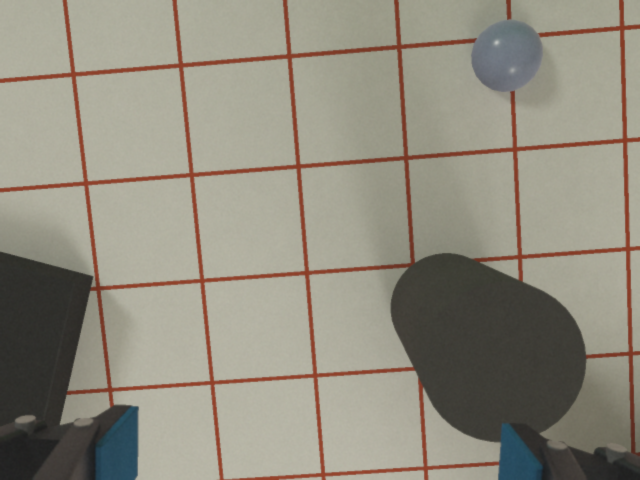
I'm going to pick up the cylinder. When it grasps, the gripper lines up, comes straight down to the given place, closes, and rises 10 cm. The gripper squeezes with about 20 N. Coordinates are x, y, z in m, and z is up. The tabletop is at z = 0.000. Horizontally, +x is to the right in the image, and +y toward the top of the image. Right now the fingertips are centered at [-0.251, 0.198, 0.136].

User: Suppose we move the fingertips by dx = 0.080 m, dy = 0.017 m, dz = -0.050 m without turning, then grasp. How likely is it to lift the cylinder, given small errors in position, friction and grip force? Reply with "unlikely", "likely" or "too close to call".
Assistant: likely

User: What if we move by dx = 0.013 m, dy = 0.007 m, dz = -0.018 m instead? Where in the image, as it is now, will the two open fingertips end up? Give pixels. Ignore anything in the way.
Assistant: [197, 393] and [521, 408]
